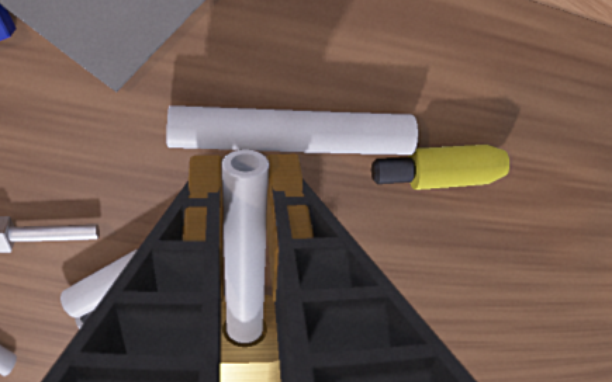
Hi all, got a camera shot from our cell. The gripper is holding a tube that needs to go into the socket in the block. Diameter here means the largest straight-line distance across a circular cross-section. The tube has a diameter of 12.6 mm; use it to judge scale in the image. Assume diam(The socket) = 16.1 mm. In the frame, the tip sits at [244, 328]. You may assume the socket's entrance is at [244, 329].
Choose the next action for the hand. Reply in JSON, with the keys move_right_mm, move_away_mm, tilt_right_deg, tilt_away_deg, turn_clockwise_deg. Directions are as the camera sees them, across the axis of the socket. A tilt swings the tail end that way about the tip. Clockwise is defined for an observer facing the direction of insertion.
{"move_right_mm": 0.0, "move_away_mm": -0.2, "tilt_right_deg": 0, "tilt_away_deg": 0, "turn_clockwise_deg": 0}

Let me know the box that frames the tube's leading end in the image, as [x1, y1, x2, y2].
[227, 315, 262, 342]

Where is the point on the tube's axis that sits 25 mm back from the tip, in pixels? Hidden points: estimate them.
[244, 284]

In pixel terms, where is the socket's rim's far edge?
[244, 311]

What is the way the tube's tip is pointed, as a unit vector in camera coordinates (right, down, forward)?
[0.00, 0.86, 0.51]

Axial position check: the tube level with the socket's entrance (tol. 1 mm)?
Yes

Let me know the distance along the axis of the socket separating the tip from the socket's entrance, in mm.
0.2

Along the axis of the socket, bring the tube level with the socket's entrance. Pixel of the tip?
[244, 328]
